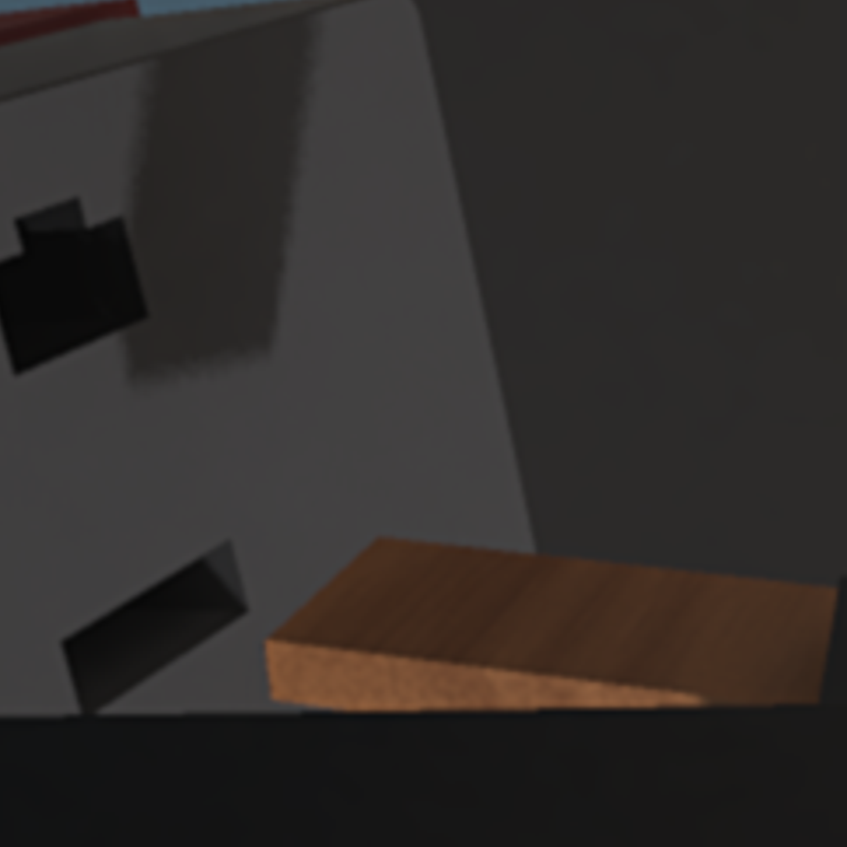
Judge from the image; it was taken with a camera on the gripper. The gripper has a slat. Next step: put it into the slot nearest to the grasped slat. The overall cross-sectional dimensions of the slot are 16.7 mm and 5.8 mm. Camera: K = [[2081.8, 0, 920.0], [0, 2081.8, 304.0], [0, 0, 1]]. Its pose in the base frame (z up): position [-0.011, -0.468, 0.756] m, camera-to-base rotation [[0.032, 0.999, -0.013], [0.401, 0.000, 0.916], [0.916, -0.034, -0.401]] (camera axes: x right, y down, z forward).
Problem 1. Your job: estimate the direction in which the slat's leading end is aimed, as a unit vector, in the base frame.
[-0.11, -0.18, -0.98]
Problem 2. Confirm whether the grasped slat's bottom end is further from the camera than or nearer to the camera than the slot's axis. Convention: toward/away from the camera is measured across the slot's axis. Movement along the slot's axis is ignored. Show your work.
Leading end at (325, 614), slot at (160, 625)
Gap along the axis ≈ 12.2 mm
Pushed straight in, it lands at (185, 609)
Its miss has a component of 23.8 px further from the camera
Scale that way ≈ 10.45 px/mm
Offset = 23.8 / 10.45 = 2.3 mm
Final answer: further
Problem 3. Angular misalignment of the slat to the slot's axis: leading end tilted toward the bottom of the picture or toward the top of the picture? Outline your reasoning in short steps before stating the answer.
Leading end at (325, 614)
30 mm back along its center line: (747, 666)
If it were straight, that would be at (713, 626)
The difference has a component of 39.0 px toward the bottom of the picture
At about 16.08 px/mm, that's 39.0 / 16.08 = 2.4 mm
Its back end leans asin(2.4 / 30) = 5° that way, so its leading end points toward the top of the picture
Final answer: up
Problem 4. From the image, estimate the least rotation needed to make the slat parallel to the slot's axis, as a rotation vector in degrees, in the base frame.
[11, -6, 0]
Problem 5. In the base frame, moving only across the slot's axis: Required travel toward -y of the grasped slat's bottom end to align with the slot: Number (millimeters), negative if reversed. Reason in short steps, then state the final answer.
Move toward the bottom of the picture ≈ 1.2 mm, along [0.99, -0.16, 0.00]
Move further from the camera ≈ -2.3 mm, along [0.16, 0.99, 0.00]
y: 1.2 × -0.16 + -2.3 × 0.99 = -2.5 mm
Final answer: 2.5
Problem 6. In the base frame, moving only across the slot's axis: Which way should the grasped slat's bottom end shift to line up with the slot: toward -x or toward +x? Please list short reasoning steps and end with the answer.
Move toward the bottom of the picture ≈ 1.2 mm, along [0.99, -0.16, 0.00]
Move further from the camera ≈ -2.3 mm, along [0.16, 0.99, 0.00]
x: 1.2 × 0.99 + -2.3 × 0.16 = 0.8 mm
Final answer: +x
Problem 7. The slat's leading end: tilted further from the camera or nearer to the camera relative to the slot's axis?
nearer
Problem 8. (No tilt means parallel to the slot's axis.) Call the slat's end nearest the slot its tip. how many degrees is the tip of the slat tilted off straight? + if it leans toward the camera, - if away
+11°
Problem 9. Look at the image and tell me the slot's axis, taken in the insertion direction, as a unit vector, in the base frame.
[0.00, 0.00, -1.00]
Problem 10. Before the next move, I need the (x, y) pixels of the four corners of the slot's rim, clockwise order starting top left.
(59, 641), (230, 538), (249, 611), (82, 721)
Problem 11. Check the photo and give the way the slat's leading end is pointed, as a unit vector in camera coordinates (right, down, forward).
[-0.97, -0.08, 0.23]
